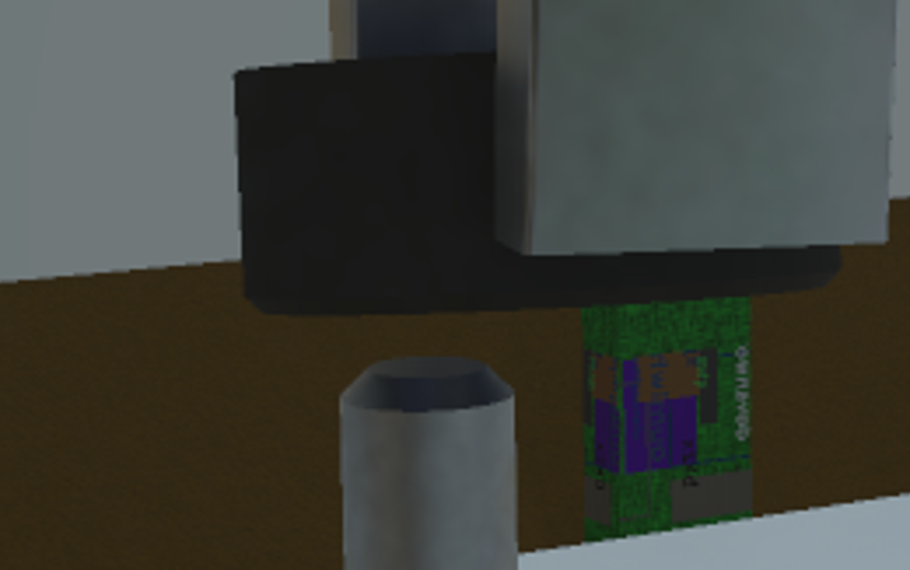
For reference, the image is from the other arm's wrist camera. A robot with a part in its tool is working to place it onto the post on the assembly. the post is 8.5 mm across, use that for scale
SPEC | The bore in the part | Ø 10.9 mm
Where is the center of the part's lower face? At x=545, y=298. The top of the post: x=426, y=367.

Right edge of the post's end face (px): x=485, y=365
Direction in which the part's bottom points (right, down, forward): [0.04, 1.00, 0.01]
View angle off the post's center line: 79.3°
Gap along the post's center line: 3.7 mm
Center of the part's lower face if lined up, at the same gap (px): x=425, y=292
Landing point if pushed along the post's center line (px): x=547, y=373
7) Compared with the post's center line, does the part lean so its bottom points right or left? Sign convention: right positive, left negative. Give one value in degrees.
1.5
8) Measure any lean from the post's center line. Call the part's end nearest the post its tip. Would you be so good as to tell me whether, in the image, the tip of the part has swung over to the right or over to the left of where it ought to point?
It has swung 1.5° over to the right.
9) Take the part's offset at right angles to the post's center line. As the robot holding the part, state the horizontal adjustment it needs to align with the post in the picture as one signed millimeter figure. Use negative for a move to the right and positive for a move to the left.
+5.8 mm
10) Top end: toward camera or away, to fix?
toward
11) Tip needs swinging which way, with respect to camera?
Away from the camera.
